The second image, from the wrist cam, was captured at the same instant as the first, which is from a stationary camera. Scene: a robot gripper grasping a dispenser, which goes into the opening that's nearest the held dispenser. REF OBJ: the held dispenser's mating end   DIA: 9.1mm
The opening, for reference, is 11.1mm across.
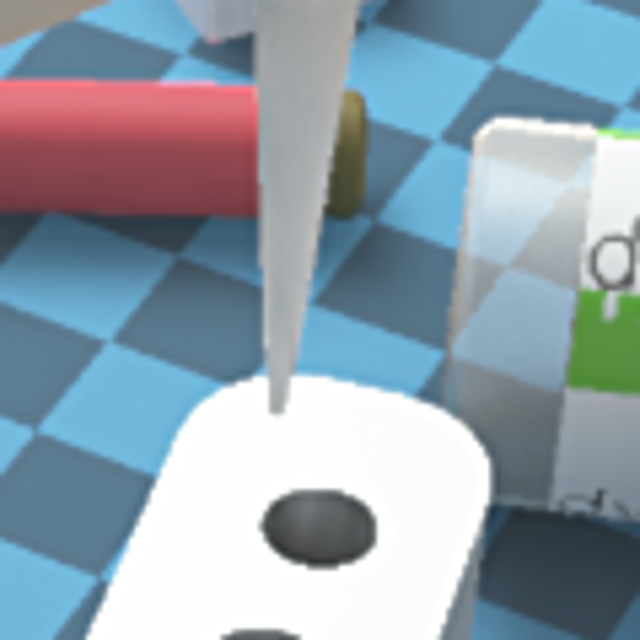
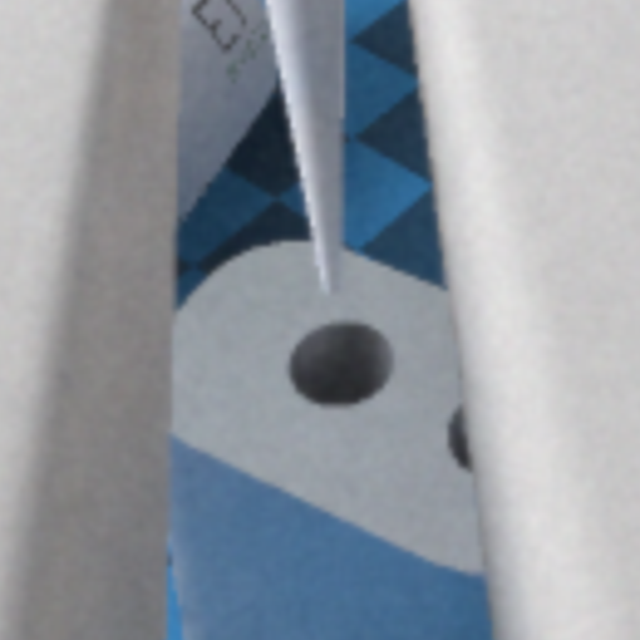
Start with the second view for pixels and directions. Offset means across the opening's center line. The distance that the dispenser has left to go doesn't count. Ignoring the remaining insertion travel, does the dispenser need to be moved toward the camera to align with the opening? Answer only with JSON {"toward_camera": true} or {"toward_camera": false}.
{"toward_camera": false}
